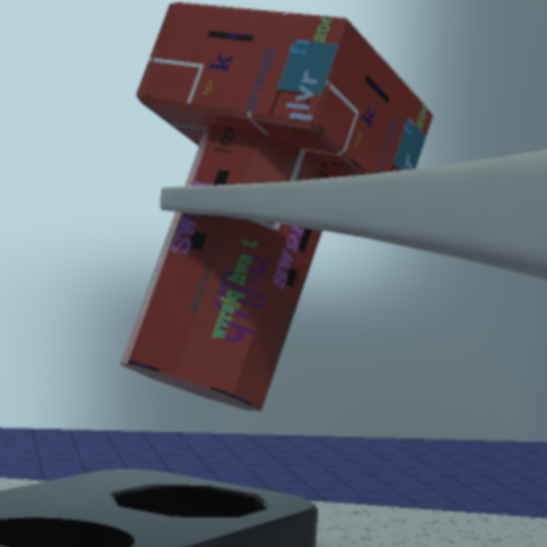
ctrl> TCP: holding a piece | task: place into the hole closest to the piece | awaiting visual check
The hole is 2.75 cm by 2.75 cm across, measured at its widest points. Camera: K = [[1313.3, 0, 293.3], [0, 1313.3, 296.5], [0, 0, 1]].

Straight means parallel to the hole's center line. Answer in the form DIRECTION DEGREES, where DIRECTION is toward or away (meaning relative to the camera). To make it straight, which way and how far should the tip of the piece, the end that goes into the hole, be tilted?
away 11
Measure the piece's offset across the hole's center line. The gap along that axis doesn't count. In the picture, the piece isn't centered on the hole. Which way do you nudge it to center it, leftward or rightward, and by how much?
Rightward, 1.4 mm
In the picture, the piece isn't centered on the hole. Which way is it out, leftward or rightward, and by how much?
Leftward, 1.4 mm
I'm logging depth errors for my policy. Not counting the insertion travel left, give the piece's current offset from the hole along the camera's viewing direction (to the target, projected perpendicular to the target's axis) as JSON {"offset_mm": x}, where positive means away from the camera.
{"offset_mm": -3.2}
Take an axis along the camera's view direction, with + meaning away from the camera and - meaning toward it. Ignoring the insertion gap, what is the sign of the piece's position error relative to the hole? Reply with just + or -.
-
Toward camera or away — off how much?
3.2 mm toward the camera.
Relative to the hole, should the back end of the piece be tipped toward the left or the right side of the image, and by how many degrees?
Toward the left side, 16 degrees
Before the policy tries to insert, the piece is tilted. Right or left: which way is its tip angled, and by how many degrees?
Left, 16 degrees
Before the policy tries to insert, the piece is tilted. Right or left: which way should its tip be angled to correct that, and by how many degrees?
Right, 16 degrees
